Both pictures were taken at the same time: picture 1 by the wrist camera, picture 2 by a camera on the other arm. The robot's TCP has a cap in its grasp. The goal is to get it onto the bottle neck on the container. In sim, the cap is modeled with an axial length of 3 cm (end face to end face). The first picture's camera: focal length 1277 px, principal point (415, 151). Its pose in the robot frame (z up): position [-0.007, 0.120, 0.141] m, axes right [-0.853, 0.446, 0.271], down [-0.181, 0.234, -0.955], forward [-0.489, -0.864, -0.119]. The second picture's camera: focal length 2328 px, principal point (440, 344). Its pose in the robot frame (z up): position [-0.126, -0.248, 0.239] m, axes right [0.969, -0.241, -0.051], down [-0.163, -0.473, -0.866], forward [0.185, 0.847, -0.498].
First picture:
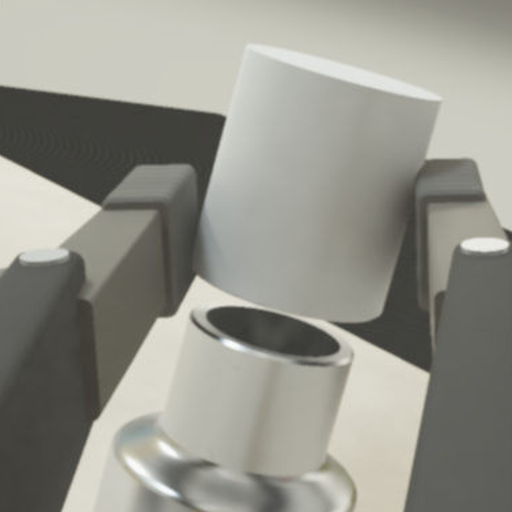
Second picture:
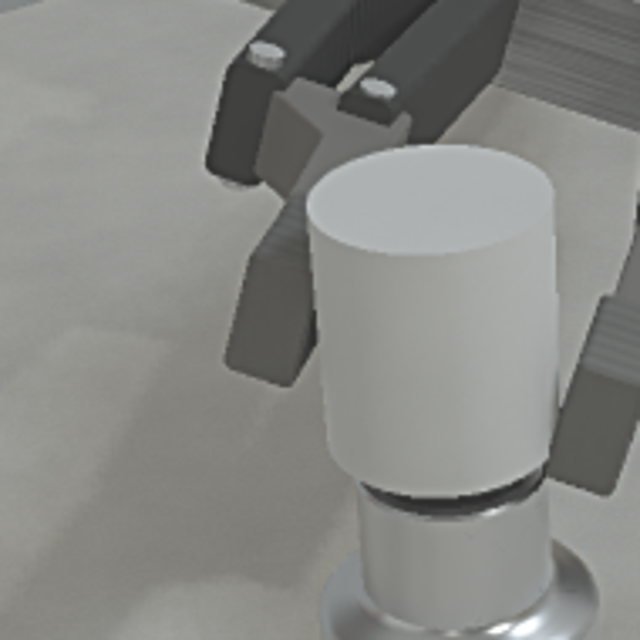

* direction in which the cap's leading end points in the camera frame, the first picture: [-0.27, 0.96, 0.12]
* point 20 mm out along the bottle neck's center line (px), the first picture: (313, 186)
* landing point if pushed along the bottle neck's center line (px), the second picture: (446, 475)
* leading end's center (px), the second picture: (444, 433)
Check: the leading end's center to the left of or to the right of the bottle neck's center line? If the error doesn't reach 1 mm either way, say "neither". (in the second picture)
neither
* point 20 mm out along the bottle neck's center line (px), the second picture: (442, 312)
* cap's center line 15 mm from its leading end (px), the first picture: (315, 179)
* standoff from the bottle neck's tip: 5.5 mm
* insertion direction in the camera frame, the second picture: [0.05, 0.87, 0.50]
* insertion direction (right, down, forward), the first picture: [-0.27, 0.96, 0.12]
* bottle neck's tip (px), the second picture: (450, 464)
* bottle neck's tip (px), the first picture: (273, 330)
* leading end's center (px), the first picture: (286, 286)
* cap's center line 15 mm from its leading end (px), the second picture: (437, 318)
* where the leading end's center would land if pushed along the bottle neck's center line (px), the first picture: (275, 325)
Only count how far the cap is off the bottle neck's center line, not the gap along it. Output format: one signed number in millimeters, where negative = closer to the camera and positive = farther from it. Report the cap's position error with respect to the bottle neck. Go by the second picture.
-2.2
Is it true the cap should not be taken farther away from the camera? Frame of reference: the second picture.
No
